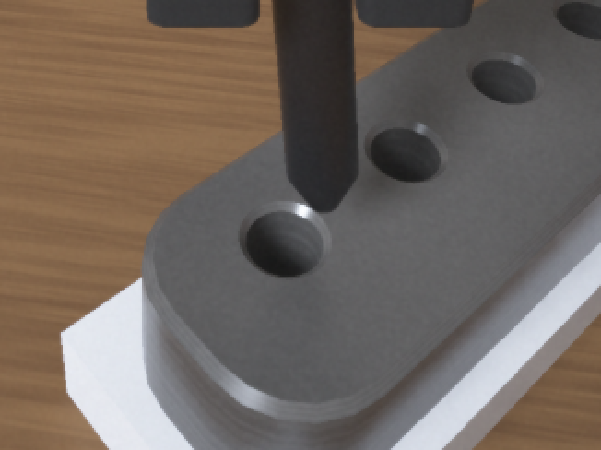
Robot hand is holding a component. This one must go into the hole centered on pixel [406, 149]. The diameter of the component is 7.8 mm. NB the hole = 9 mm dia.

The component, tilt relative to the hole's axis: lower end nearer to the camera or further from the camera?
nearer
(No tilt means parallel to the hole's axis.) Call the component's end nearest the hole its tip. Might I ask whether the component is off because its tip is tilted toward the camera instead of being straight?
Yes
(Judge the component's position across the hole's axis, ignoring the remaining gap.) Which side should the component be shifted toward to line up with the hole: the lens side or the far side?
the far side
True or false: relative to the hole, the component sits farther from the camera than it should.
False
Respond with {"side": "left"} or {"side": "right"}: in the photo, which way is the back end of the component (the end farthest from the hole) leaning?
{"side": "left"}
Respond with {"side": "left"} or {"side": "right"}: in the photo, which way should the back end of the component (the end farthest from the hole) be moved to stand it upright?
{"side": "right"}
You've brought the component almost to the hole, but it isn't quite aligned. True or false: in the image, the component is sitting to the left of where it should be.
True
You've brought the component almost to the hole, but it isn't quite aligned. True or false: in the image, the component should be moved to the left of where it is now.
False
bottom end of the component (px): (324, 202)
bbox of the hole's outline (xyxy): [371, 123, 441, 177]
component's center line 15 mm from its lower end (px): (317, 91)
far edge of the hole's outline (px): (410, 125)
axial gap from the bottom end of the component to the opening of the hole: 8.2 mm
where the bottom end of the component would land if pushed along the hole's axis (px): (316, 248)
